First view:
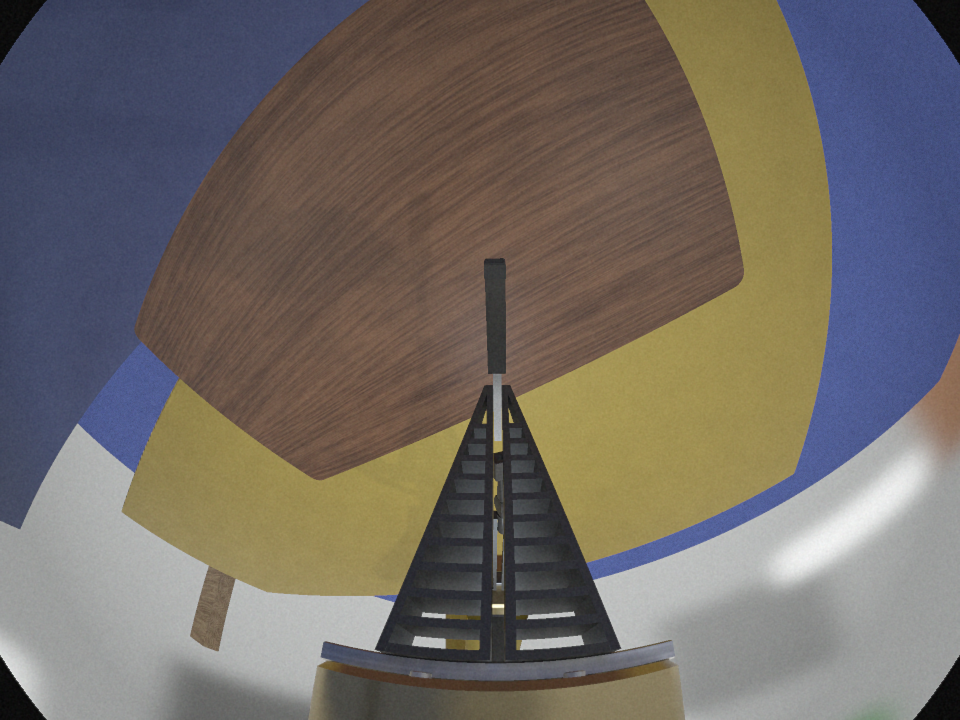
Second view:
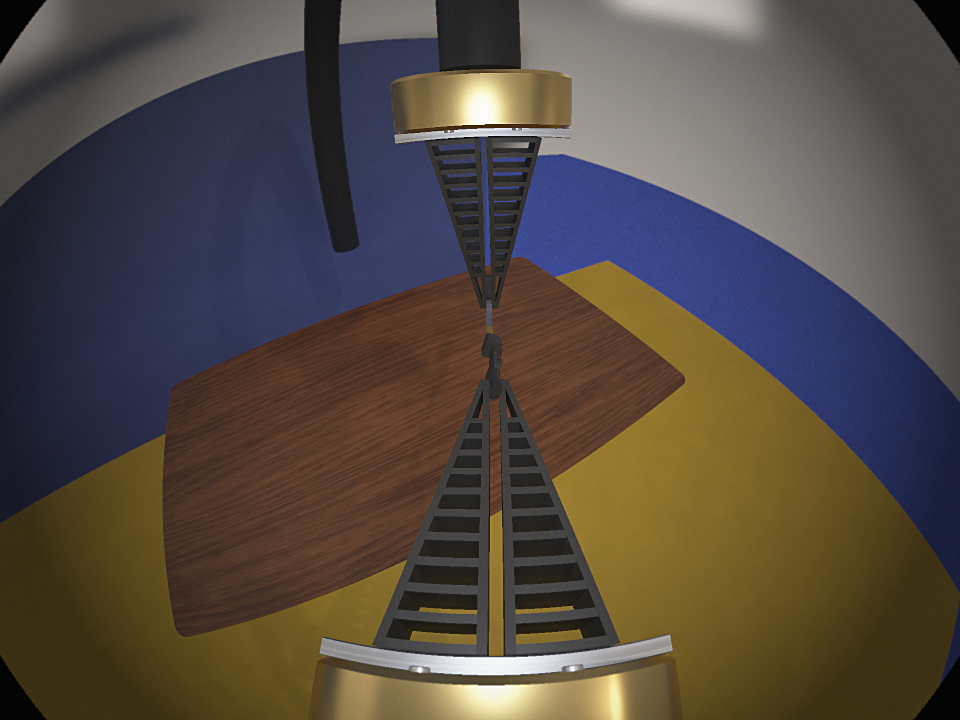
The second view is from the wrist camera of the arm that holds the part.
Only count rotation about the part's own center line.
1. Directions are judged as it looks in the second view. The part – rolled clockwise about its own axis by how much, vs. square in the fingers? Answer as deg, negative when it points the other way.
21
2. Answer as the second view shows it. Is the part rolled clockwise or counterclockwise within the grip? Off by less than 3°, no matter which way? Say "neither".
Clockwise
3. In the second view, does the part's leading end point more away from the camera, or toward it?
Away
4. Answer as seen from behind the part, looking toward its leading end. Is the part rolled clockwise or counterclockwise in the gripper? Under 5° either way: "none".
Clockwise
